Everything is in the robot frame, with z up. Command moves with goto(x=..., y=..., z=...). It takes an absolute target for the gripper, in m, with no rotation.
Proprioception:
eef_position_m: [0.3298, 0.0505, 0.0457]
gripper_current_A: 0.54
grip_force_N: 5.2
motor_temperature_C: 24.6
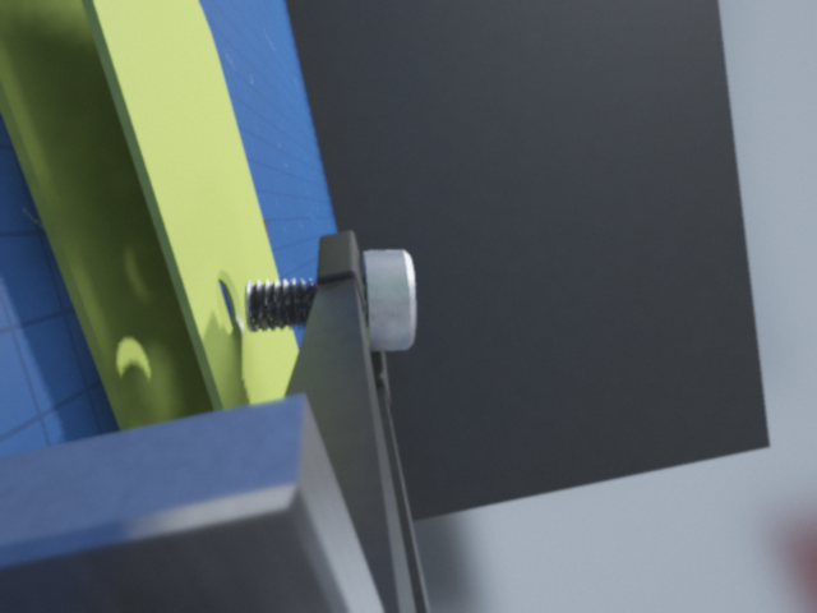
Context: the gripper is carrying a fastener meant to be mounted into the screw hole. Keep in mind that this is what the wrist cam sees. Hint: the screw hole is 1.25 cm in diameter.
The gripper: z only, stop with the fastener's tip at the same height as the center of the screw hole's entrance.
goto(x=0.3298, y=0.0505, z=0.0424)
